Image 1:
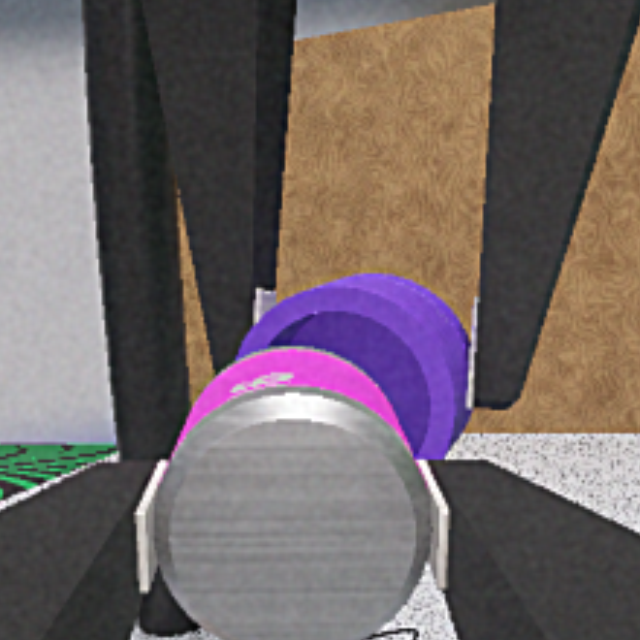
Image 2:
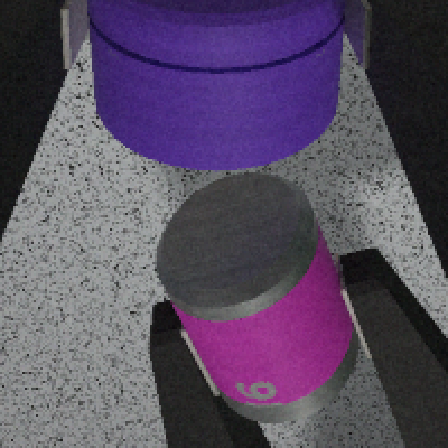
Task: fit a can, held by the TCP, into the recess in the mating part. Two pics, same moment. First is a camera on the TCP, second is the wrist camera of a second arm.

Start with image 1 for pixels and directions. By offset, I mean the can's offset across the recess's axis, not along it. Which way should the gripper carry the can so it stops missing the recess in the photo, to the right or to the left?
It should carry it to the left.
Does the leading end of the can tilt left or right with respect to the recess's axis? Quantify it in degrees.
left, 19.7°
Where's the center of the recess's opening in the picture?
(338, 404)
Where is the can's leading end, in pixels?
(292, 450)
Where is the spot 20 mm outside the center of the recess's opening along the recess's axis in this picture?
(299, 433)
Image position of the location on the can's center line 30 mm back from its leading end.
(293, 524)
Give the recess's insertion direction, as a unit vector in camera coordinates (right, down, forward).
[0.32, -0.25, 0.91]
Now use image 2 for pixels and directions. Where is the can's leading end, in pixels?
(229, 226)
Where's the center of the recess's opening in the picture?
(216, 87)
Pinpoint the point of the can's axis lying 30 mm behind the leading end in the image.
(281, 338)
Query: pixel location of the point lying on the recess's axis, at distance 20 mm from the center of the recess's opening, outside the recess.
(216, 184)
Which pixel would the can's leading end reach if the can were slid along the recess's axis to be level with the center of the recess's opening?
(230, 88)
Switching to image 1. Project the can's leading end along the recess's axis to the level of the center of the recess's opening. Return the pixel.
(351, 404)
